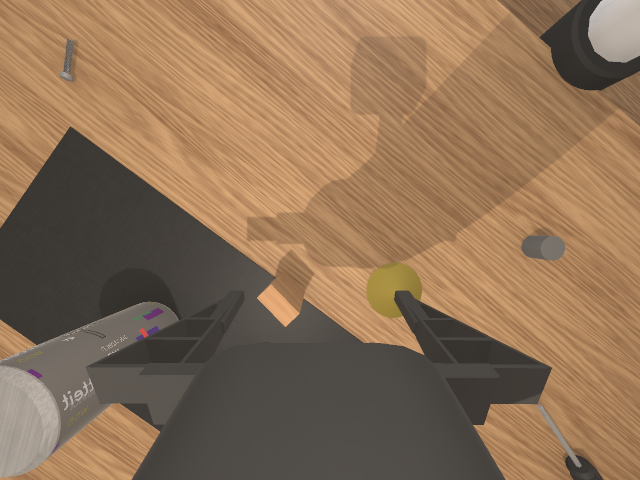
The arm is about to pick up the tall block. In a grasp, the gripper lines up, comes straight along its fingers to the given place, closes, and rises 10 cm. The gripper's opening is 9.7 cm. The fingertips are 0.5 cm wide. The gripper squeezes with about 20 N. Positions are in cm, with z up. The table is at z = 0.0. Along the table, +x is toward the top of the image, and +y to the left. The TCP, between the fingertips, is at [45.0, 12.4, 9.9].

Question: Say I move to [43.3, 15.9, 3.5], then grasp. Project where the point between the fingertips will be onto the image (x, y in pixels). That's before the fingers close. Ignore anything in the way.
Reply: [282, 293]

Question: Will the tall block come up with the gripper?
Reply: Yes.
